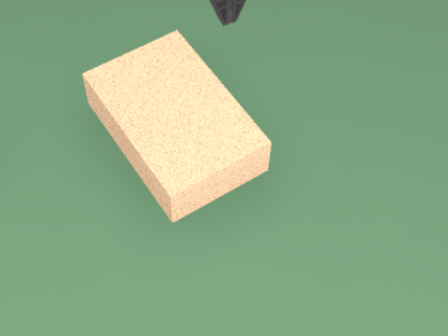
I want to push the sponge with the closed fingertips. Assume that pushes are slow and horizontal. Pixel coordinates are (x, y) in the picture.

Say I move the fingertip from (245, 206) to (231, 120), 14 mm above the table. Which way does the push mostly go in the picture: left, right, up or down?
up

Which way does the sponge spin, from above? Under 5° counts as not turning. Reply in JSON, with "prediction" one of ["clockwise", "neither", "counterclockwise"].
{"prediction": "counterclockwise"}
